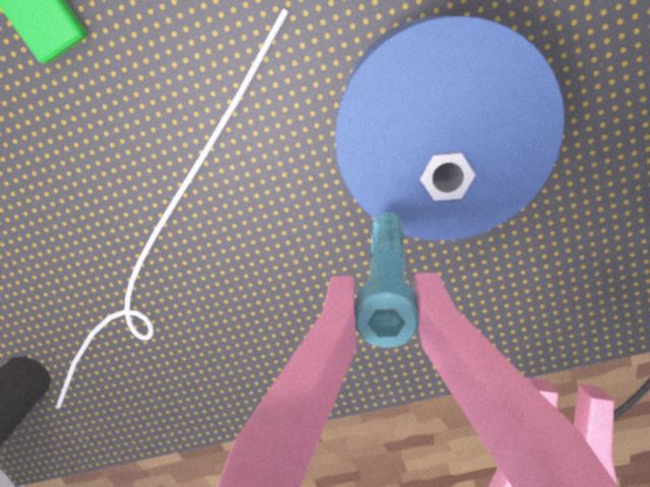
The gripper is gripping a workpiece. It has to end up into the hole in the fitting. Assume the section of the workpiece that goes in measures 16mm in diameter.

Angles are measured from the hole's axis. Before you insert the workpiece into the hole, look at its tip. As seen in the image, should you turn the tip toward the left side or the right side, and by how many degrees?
The left side, 3 degrees
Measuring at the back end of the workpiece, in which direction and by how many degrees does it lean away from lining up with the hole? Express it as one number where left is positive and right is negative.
+3°
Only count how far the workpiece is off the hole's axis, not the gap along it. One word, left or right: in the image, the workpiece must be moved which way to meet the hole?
right
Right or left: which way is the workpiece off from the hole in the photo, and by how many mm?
Left, 37.5 mm
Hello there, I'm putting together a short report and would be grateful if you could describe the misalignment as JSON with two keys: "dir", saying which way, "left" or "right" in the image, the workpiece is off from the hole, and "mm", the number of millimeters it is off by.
{"dir": "left", "mm": 37.5}
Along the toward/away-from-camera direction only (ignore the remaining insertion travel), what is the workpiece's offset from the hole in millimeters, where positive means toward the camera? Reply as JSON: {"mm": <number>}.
{"mm": -12.2}
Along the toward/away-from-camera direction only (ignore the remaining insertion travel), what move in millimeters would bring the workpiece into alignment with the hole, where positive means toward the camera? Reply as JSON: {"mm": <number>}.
{"mm": 12.2}
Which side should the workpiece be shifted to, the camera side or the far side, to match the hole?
The camera side, 12.2 mm.
